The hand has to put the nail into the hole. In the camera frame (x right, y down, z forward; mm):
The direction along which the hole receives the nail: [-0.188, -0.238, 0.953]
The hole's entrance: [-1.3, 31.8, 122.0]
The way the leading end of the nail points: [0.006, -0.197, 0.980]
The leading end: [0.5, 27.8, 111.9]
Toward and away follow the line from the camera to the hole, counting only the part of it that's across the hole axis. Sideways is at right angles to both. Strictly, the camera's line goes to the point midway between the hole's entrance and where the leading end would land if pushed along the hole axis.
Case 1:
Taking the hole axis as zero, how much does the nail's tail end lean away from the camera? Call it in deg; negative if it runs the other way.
-6

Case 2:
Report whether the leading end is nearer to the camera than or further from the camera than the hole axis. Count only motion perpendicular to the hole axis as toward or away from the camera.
Nearer

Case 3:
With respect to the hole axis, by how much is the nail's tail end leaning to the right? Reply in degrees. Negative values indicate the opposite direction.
-10

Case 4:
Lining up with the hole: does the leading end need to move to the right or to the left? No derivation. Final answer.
Left
